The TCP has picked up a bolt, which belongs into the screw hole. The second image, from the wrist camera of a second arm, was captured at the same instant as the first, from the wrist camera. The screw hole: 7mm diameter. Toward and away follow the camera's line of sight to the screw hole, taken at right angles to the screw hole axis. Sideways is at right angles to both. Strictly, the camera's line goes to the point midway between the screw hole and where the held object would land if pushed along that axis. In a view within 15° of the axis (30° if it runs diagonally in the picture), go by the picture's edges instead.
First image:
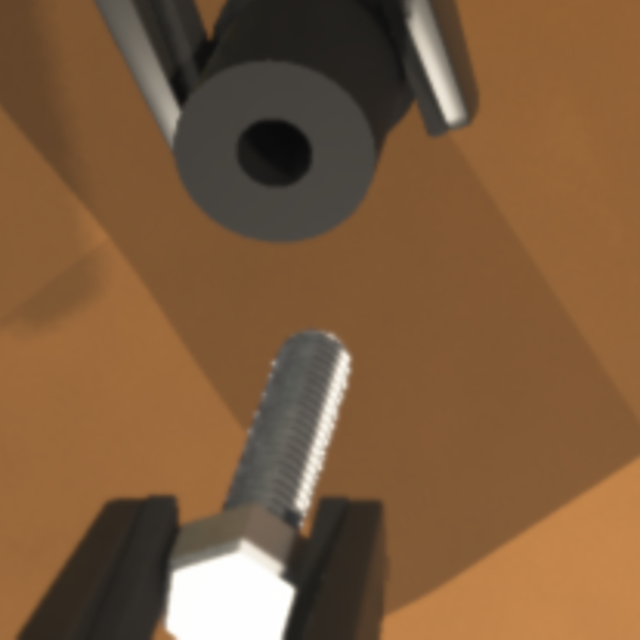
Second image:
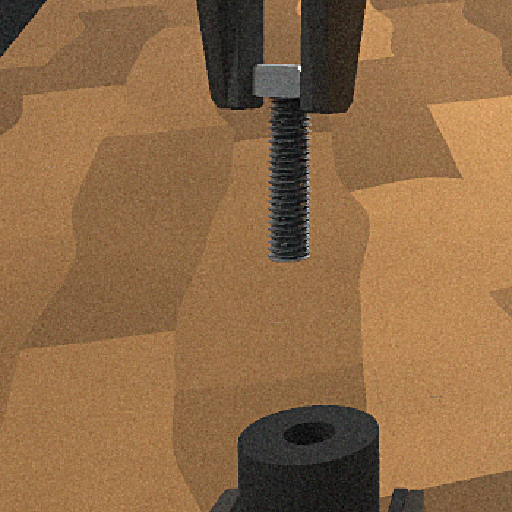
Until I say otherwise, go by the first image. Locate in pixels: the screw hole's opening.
[274, 153]

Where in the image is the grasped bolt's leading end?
[314, 359]

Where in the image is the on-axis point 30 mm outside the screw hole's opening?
[187, 347]

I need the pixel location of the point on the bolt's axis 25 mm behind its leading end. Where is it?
[240, 582]

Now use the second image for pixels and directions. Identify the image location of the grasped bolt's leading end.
[289, 258]

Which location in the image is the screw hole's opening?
[309, 432]

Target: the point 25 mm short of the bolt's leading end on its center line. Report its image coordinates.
[289, 83]

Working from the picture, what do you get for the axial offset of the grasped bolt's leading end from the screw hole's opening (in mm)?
21.8 mm

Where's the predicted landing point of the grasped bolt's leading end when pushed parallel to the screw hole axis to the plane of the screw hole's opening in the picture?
[291, 405]

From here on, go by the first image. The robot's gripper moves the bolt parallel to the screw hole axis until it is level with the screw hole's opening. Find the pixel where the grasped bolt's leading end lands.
[362, 218]

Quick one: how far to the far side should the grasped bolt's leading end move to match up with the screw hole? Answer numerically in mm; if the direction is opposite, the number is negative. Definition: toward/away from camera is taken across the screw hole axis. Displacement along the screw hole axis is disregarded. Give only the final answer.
-3.2

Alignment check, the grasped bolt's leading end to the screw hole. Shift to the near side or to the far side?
near side

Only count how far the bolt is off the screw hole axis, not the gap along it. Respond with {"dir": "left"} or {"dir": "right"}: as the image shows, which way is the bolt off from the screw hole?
{"dir": "right"}

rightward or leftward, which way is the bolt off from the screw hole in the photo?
rightward

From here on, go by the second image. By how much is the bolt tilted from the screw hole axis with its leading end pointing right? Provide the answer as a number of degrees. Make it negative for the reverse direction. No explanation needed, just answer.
-1

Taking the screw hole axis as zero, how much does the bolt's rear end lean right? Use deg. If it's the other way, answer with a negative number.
1
